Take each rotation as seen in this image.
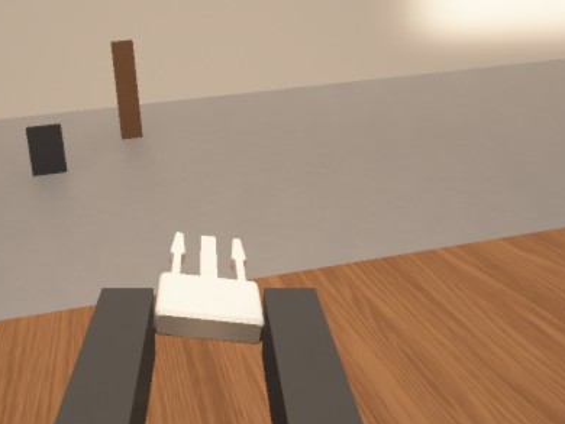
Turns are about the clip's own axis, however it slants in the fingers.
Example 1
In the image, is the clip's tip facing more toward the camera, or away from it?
Away
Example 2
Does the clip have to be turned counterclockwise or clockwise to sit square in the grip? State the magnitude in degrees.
Counterclockwise, 7.0°
